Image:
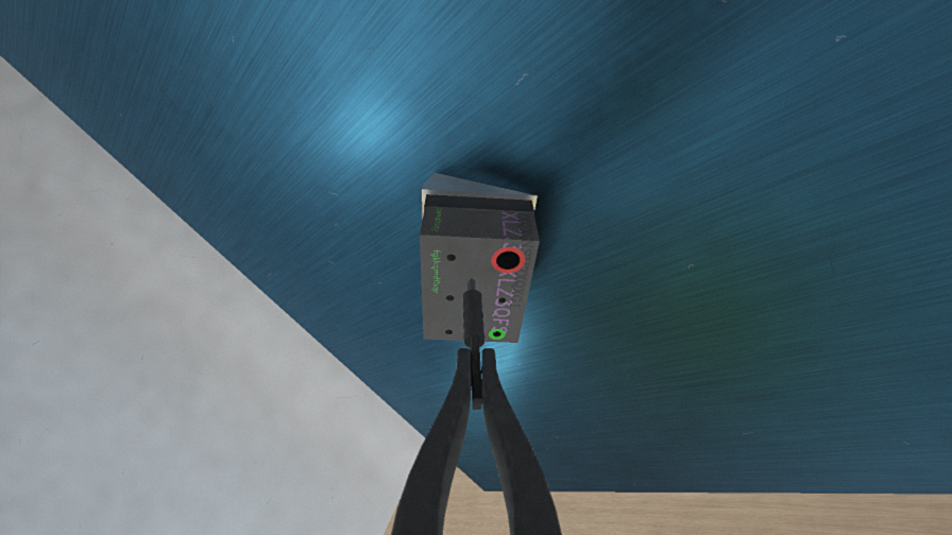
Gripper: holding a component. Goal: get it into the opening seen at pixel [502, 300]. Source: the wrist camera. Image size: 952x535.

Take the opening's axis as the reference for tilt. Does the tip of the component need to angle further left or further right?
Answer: Further right

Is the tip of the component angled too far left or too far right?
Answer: Too far left

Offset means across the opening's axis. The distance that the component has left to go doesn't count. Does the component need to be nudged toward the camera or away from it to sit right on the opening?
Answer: Away from it

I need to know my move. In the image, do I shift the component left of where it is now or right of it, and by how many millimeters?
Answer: Right of it, 18.9 mm

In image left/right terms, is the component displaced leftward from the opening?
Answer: Yes

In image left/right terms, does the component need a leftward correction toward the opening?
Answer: No
